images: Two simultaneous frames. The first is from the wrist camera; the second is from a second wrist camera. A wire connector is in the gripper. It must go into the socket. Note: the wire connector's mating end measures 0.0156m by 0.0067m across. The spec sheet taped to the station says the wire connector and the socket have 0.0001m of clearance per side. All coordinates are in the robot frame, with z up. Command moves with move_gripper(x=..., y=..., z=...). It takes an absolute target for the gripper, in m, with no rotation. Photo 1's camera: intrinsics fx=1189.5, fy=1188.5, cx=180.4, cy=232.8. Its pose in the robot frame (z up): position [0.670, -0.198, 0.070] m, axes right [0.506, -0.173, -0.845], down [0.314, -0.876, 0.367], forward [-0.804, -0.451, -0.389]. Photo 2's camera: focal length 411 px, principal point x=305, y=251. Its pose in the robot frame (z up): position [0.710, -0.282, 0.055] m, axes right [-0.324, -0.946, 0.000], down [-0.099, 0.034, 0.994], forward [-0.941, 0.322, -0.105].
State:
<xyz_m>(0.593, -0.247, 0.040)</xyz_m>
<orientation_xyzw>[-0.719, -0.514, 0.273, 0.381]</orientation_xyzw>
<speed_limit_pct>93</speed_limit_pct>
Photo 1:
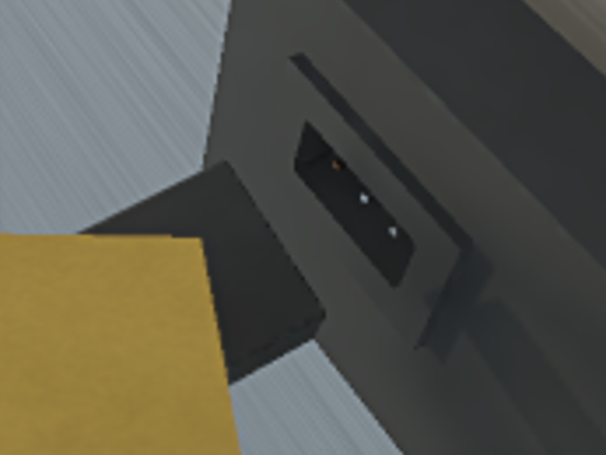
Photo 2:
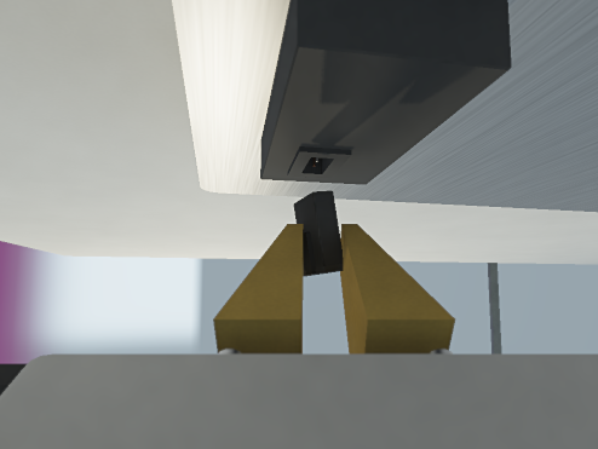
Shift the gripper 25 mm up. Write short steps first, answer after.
Now at (0.593, -0.247, 0.040)
Move by (0.000, 0.000, 0.025)
x: 0.593 + 0.000 = 0.593
y: -0.247 + 0.000 = -0.247
z: 0.040 + 0.025 = 0.065
Answer: move_gripper(x=0.593, y=-0.247, z=0.065)
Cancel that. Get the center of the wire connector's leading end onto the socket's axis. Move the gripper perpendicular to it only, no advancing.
move_gripper(x=0.591, y=-0.248, z=0.040)
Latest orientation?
[-0.719, -0.514, 0.273, 0.381]
